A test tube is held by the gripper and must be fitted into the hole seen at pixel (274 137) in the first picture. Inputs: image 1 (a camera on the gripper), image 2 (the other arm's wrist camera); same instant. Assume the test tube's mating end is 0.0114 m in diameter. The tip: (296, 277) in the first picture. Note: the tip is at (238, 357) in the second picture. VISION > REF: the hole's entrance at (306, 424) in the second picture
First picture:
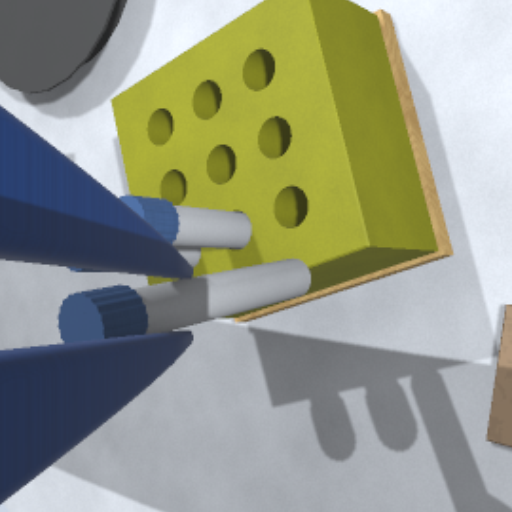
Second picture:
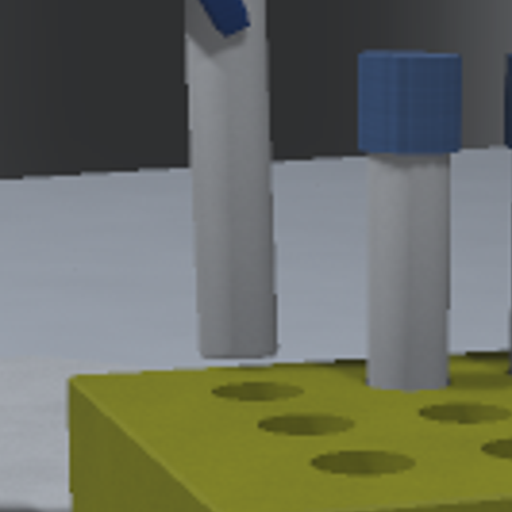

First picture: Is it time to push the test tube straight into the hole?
Not yet. Swing the test tube's tail end 6.9° up in the image and 2.8° farther from the camera, pivoting on its tip. Shift the test tube 39.6 mm up in the image and 14.9 mm farther from the camera. Then push it straight in.
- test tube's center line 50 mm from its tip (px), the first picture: (182, 303)
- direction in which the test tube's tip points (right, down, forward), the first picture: [0.59, -0.15, 0.79]
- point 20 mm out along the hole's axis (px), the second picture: (306, 269)
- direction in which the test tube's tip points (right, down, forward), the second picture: [0.02, 0.99, 0.11]
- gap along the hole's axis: 0.8 mm
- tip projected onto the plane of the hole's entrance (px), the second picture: (239, 362)
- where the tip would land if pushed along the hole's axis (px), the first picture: (297, 277)
